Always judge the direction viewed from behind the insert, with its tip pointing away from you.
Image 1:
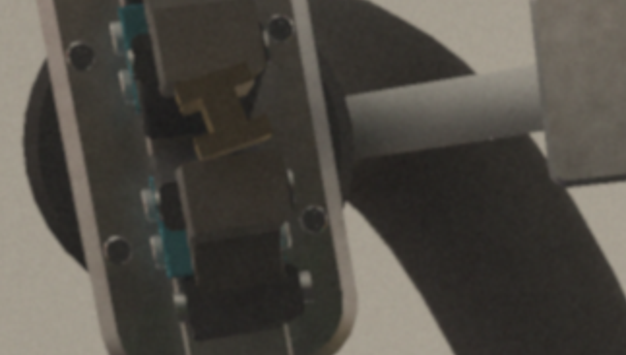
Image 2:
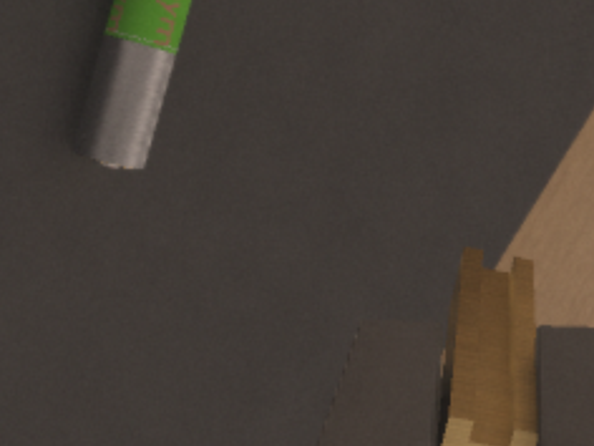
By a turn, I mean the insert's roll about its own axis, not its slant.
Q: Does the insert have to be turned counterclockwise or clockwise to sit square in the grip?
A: counterclockwise
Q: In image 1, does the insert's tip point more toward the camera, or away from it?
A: toward
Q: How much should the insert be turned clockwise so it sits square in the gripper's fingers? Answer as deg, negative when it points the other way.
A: -11
